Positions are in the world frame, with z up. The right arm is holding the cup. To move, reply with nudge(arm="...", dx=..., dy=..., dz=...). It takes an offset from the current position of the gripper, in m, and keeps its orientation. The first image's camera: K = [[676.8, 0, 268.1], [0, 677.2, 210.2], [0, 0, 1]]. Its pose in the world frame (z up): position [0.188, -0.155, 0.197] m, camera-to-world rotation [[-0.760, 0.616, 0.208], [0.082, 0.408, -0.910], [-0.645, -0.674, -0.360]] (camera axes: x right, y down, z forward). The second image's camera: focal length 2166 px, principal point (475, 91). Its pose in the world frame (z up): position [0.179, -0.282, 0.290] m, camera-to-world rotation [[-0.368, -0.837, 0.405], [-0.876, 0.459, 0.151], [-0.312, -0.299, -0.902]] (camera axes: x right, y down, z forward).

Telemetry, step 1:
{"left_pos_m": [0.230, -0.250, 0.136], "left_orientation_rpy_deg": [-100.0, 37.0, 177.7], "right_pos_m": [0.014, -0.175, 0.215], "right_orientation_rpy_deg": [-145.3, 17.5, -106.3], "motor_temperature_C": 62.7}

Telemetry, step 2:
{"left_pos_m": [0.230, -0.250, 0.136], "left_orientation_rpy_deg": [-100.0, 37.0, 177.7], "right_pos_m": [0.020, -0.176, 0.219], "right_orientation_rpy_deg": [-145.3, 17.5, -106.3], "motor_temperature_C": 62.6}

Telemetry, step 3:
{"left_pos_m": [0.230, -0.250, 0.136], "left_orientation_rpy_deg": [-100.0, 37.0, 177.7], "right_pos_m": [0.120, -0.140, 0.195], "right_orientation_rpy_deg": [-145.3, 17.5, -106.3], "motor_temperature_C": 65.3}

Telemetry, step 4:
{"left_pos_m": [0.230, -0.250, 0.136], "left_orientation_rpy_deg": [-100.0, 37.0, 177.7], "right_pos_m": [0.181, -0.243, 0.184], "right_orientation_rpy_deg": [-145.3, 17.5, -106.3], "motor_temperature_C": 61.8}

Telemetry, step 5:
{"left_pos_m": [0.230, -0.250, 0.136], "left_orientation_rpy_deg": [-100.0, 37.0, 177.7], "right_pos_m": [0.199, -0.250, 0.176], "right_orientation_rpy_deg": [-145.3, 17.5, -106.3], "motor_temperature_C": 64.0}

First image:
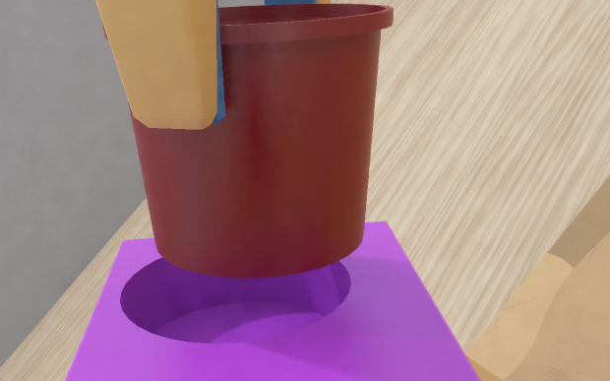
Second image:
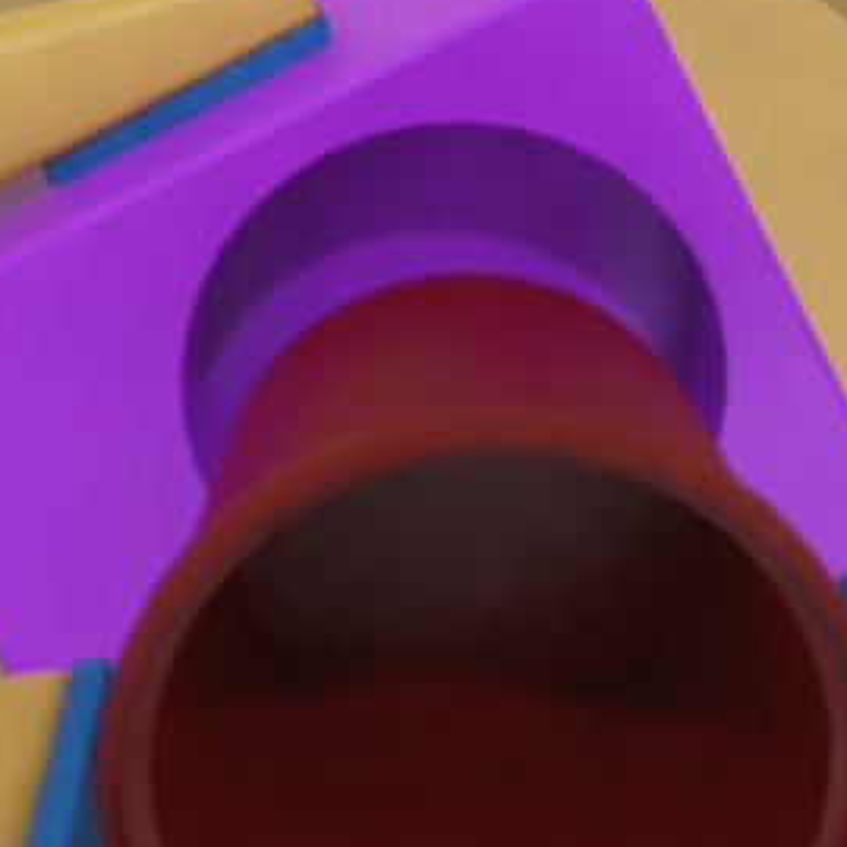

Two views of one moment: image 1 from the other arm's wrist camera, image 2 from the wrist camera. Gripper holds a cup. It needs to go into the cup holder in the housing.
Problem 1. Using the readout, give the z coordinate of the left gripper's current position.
0.136
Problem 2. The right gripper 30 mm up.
nudge(arm="right", dx=0.000, dy=0.000, dz=0.030)
